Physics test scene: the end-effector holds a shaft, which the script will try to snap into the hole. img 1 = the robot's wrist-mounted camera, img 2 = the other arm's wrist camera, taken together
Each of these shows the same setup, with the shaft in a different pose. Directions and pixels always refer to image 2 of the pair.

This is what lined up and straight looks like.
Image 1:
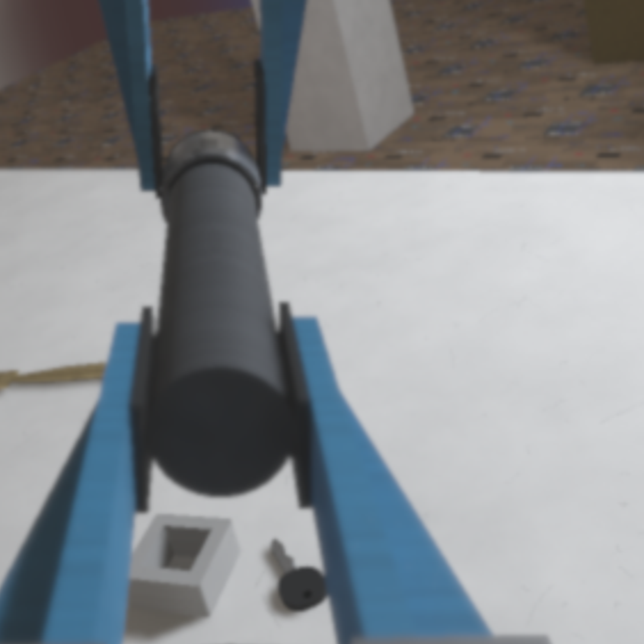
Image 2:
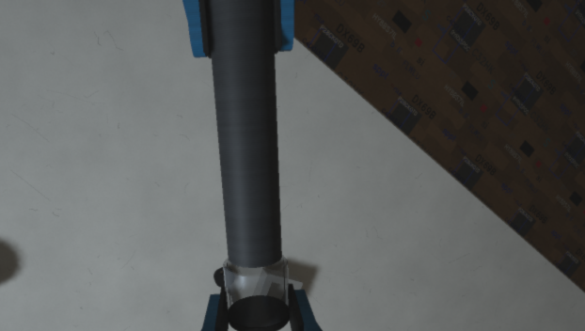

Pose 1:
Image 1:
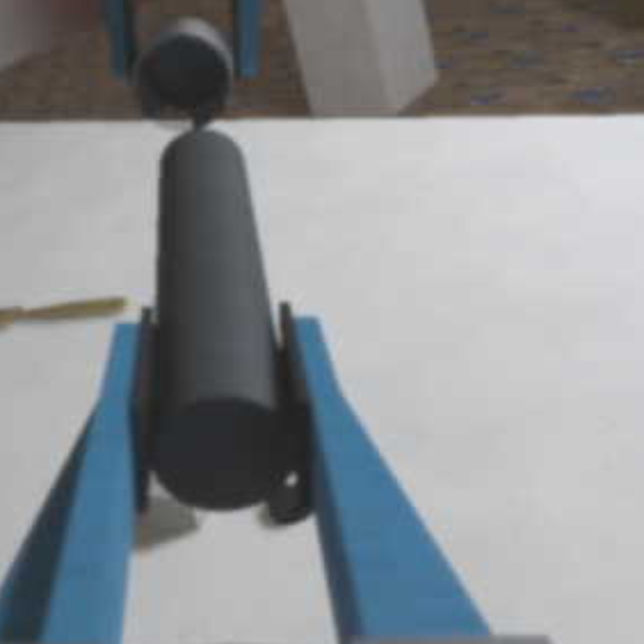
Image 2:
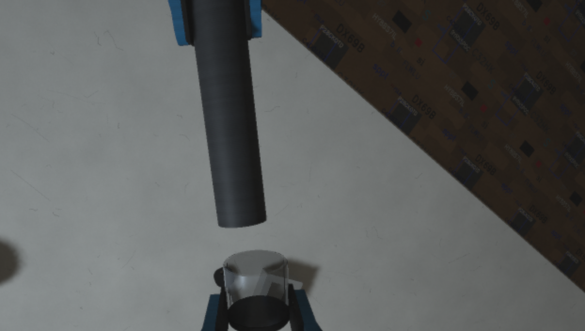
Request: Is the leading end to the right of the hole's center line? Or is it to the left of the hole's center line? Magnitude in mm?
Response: left, 4.1 mm

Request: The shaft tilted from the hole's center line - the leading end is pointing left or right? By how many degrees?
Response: right, 3°

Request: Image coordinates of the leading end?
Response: (242, 222)

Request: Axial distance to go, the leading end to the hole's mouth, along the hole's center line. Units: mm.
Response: 10.3 mm

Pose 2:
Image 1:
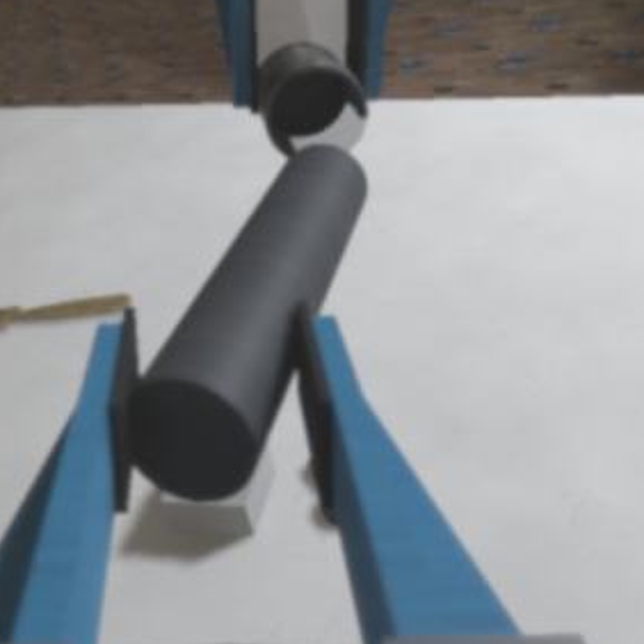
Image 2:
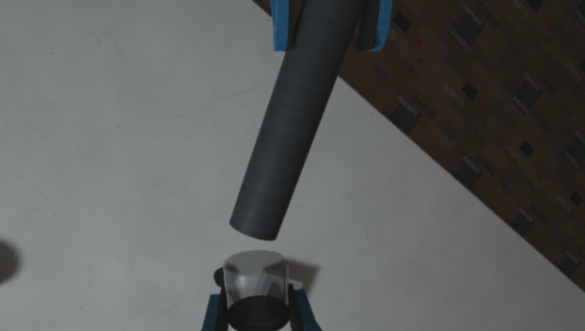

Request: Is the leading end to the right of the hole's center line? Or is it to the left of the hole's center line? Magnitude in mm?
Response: left, 0.2 mm

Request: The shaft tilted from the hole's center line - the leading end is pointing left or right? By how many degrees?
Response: left, 22°

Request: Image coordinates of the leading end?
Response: (252, 229)

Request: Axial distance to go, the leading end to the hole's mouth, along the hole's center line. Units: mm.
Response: 8.1 mm

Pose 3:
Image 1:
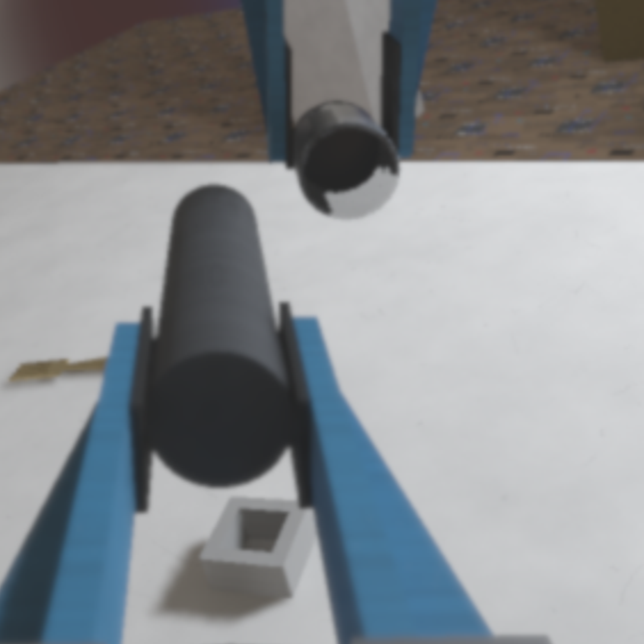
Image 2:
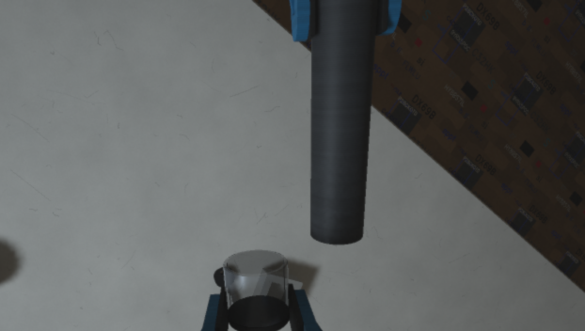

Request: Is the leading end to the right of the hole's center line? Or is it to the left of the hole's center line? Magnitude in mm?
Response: right, 31.8 mm

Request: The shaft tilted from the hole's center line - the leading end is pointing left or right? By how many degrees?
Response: left, 1°

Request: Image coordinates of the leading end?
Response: (336, 234)

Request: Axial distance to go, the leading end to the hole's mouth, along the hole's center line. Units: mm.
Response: 5.5 mm

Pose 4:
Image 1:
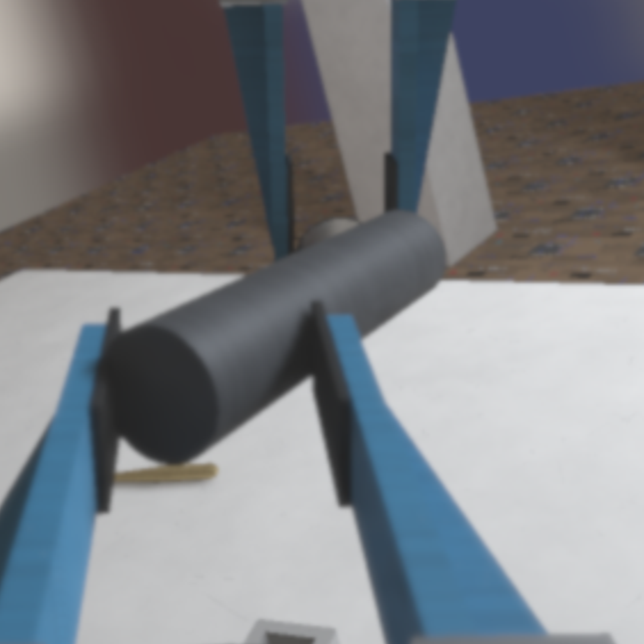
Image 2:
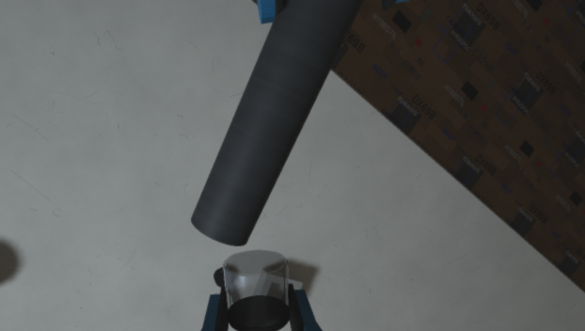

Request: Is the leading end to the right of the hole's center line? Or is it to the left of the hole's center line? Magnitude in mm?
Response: left, 12.1 mm

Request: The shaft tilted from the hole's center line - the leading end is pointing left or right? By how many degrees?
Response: left, 27°

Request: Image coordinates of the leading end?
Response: (219, 229)

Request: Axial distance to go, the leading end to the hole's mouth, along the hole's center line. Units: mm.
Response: 18.0 mm

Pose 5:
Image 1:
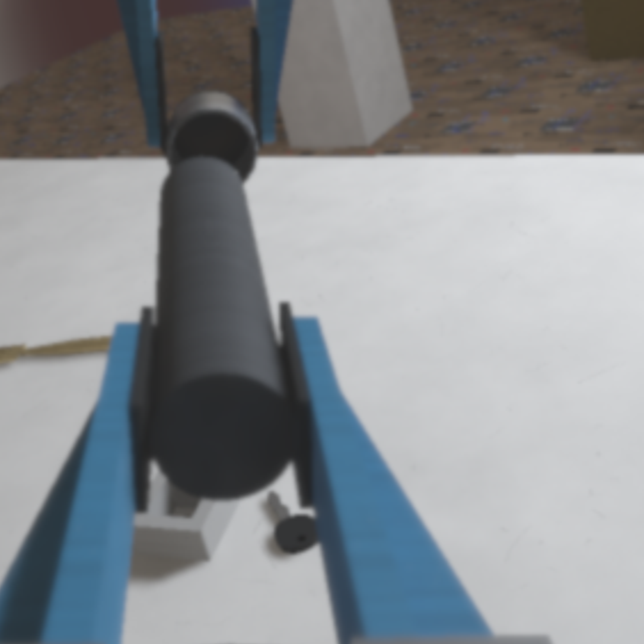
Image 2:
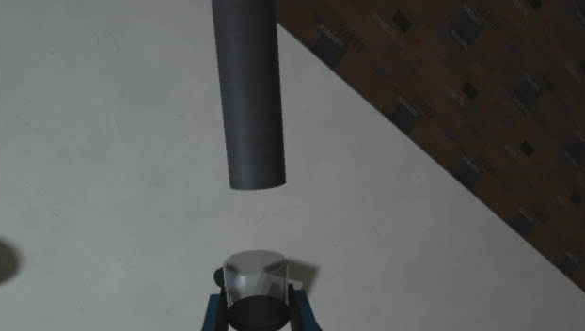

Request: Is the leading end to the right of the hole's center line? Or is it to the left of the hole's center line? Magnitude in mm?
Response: right, 2.6 mm

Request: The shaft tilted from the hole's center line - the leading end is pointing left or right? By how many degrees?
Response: right, 1°

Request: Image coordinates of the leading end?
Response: (257, 184)

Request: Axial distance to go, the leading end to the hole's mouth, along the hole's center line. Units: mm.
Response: 29.5 mm
